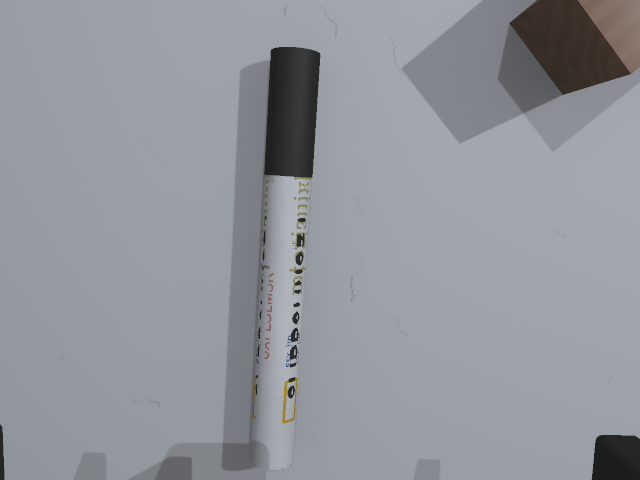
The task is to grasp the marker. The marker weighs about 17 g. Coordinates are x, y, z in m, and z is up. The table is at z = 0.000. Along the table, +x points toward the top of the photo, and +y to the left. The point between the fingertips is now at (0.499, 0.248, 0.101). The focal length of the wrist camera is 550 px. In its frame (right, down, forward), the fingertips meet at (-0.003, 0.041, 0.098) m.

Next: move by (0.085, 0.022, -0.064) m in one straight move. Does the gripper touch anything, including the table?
No.

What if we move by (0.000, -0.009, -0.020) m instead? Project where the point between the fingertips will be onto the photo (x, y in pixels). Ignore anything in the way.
(346, 419)

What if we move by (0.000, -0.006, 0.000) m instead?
(335, 471)
